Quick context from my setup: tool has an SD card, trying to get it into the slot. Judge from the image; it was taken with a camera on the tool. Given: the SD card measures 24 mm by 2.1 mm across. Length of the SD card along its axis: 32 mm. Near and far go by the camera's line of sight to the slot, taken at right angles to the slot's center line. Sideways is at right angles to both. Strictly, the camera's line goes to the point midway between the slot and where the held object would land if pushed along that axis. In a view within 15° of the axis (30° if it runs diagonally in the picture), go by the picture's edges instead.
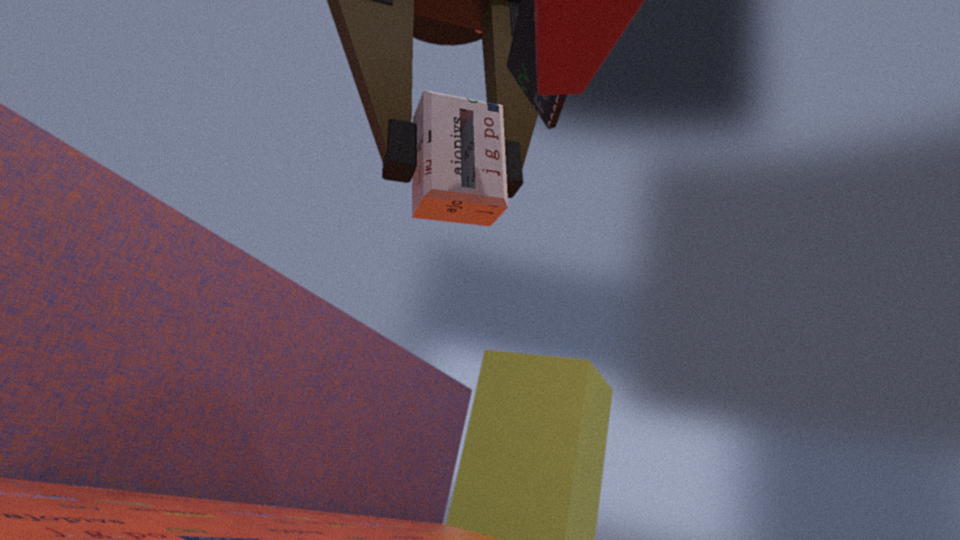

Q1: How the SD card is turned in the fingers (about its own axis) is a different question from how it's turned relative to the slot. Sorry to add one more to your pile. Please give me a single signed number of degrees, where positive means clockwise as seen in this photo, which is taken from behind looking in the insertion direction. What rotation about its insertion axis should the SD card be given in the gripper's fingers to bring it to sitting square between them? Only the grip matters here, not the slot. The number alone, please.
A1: 20.8

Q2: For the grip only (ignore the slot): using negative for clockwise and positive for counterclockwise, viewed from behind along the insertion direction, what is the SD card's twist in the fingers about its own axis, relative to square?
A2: 20.8°

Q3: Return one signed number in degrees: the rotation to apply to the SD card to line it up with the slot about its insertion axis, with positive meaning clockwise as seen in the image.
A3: 19.6

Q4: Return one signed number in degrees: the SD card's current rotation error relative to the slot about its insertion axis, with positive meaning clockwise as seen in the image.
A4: -19.6

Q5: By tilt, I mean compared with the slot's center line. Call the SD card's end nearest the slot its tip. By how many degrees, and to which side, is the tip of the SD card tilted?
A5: 15.2° to the right

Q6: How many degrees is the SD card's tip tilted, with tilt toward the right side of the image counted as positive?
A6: 15.2°

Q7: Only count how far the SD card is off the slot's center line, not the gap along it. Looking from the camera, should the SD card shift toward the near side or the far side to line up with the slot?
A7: Near side

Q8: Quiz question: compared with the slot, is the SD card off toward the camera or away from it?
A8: Away from it

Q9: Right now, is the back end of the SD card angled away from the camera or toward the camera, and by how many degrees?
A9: Away from the camera, 5.6 degrees

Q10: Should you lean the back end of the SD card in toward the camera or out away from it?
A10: toward

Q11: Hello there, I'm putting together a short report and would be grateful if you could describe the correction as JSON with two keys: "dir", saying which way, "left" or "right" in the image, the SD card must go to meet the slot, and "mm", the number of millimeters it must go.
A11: {"dir": "left", "mm": 6.6}
